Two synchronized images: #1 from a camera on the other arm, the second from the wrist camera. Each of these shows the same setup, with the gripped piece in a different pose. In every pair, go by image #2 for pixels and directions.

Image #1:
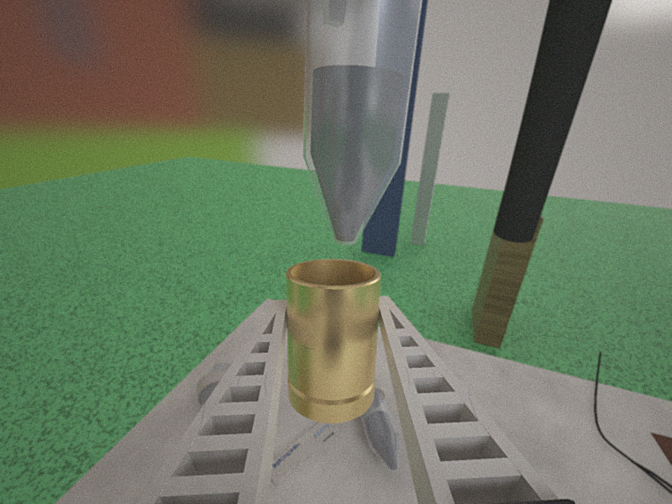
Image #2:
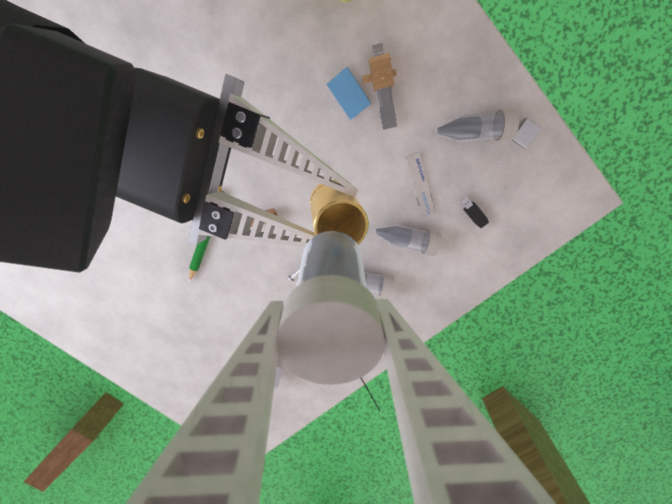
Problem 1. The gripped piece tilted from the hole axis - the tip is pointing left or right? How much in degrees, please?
7° right
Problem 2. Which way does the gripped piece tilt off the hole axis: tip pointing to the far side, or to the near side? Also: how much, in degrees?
2° to the far side
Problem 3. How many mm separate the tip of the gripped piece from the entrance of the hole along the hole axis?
10 mm

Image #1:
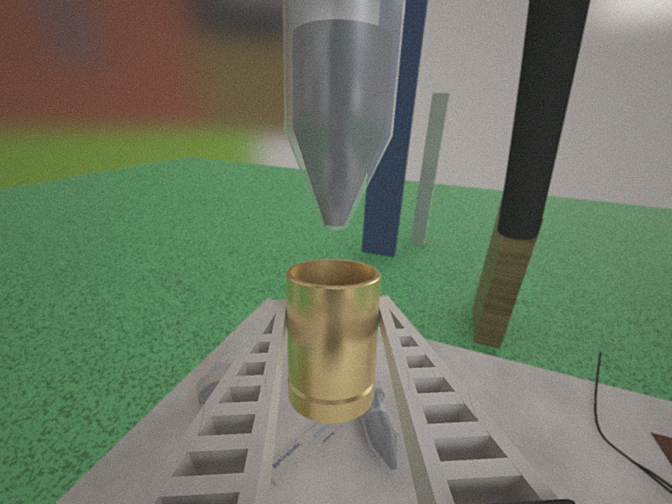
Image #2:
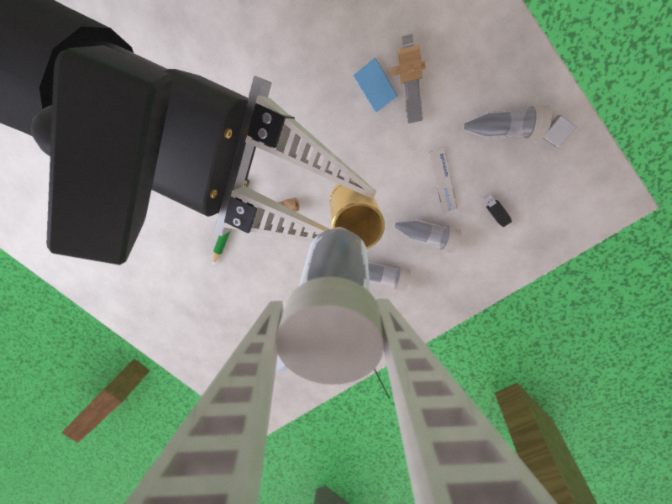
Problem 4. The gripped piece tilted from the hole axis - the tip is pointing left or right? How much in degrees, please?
5° right
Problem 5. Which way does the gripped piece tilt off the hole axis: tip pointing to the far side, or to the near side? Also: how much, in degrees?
2° to the far side
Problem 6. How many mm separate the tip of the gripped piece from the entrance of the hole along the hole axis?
16 mm

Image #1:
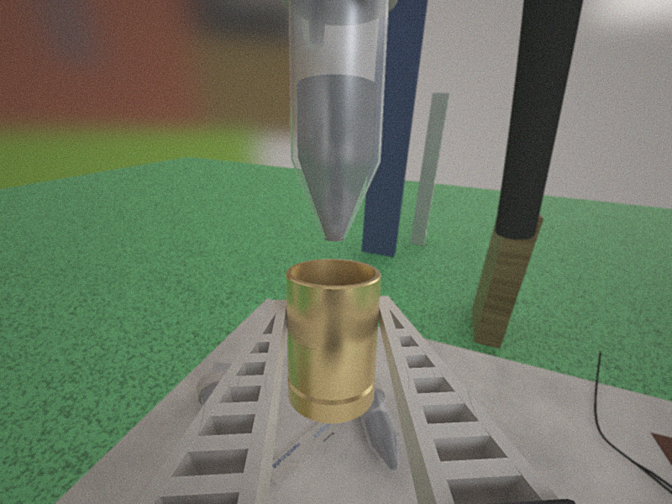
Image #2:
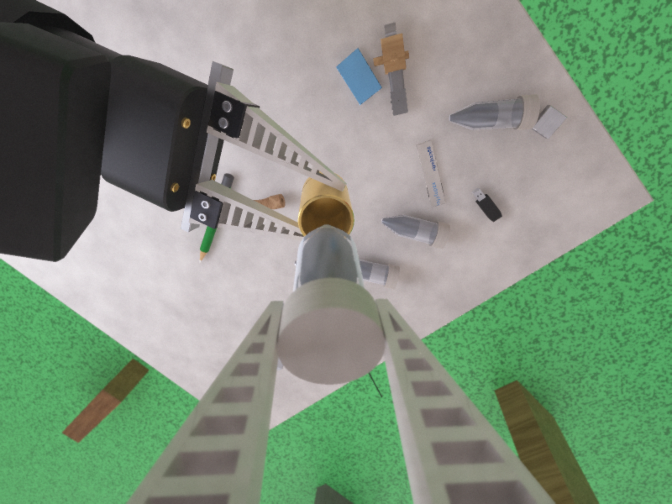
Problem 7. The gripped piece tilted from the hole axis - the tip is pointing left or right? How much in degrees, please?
0°
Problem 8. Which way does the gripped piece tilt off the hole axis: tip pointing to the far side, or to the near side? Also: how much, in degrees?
0°
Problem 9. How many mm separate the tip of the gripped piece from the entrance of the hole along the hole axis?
10 mm
